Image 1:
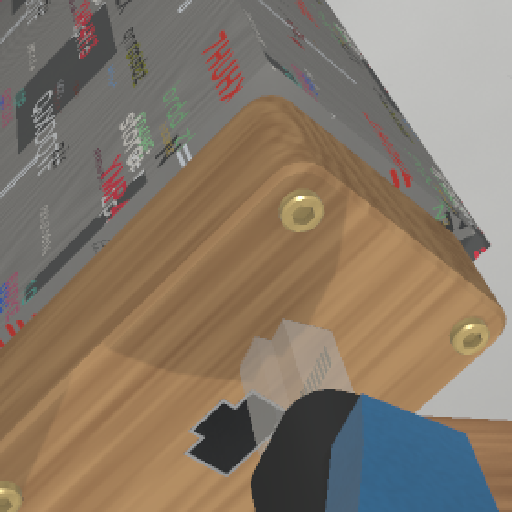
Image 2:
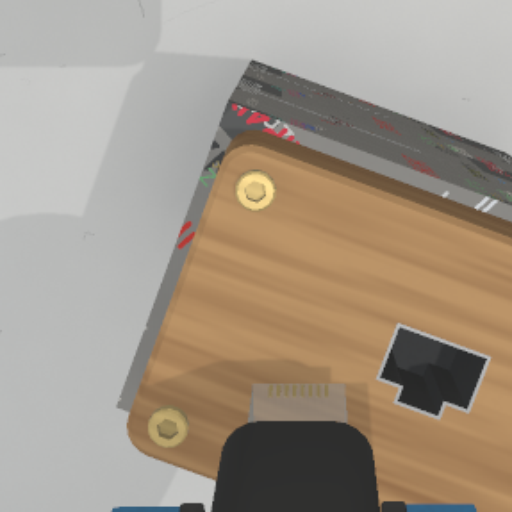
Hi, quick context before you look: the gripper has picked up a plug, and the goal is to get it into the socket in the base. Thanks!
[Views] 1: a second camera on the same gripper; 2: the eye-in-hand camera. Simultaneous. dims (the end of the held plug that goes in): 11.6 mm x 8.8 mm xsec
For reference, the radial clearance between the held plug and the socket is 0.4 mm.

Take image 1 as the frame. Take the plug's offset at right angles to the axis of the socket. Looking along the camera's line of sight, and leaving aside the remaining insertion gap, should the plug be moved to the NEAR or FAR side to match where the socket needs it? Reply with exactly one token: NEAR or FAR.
FAR
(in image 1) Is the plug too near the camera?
Yes
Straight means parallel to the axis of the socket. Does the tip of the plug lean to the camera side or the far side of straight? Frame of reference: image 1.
It leans to the far side, by 3.5°.
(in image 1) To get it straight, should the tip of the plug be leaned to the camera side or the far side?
Lean it 3.5° to the camera side.
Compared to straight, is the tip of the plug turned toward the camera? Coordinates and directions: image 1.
No
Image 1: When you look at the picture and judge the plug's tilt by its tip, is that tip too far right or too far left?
The tip is too far right.
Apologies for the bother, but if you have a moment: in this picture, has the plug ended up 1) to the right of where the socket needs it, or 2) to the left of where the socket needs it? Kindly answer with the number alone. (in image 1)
1
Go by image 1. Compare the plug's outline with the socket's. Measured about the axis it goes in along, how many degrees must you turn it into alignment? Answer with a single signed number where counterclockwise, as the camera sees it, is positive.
-21.3 degrees
